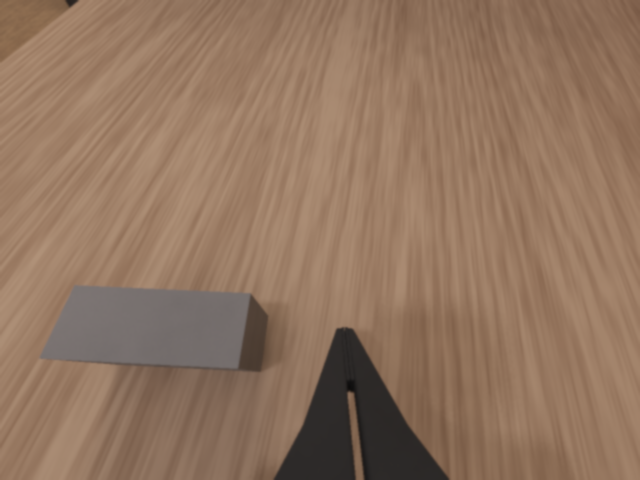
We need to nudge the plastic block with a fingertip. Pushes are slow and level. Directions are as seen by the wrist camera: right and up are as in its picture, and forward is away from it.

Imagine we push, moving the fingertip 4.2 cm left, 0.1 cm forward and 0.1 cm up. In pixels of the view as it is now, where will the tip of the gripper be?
(240, 329)

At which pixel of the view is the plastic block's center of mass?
(176, 332)

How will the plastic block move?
It slides along with almost no turn.
